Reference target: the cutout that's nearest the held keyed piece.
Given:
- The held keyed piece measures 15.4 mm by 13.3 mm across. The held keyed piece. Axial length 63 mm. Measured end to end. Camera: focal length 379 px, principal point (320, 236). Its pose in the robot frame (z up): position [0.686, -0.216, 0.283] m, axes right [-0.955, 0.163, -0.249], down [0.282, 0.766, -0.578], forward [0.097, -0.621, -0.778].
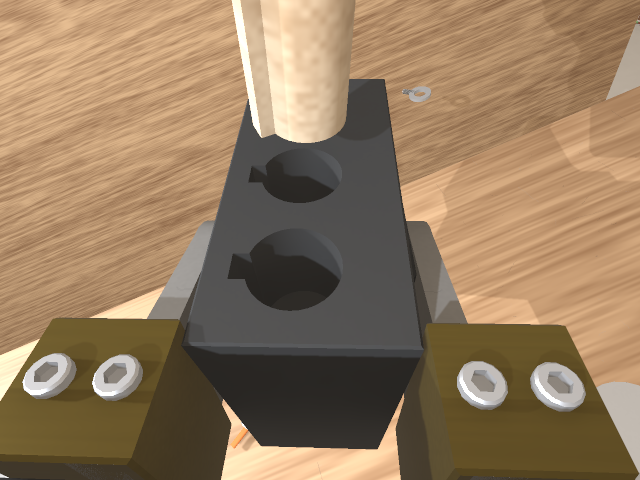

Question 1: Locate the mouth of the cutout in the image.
(301, 173)
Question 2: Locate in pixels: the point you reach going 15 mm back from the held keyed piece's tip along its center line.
(303, 22)
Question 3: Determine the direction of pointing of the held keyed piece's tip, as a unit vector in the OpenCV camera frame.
[-0.01, 0.56, 0.83]
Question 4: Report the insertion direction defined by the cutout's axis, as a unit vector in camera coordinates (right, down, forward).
[0.03, 0.63, 0.78]
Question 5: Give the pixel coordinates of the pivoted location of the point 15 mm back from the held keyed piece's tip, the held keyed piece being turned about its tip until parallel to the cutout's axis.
(299, 18)
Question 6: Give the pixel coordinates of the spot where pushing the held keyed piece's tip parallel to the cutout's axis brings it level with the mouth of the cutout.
(309, 157)
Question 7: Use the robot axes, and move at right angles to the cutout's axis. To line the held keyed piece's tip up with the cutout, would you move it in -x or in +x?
+x
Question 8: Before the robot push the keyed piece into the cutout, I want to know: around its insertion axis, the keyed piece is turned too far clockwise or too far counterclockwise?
Too far counterclockwise
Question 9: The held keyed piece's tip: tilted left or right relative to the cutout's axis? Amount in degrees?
Left, 2°
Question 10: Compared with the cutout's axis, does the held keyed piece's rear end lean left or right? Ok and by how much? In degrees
Right, 2°
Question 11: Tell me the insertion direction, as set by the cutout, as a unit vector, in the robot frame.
[0.22, 0.00, -0.98]
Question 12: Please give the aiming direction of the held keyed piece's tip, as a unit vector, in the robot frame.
[0.25, -0.09, -0.97]
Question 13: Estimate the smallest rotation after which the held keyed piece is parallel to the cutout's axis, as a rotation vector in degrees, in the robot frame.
[5, 1, 1]
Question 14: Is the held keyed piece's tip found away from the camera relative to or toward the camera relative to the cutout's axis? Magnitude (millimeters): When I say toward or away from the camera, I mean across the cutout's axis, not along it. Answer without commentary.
Away, 4 mm
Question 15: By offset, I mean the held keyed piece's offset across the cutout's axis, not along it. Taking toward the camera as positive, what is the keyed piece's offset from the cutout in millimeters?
-4 mm
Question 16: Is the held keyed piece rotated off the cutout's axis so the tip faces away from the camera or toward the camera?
Away
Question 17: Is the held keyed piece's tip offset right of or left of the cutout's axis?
Right
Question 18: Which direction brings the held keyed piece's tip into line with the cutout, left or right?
Left
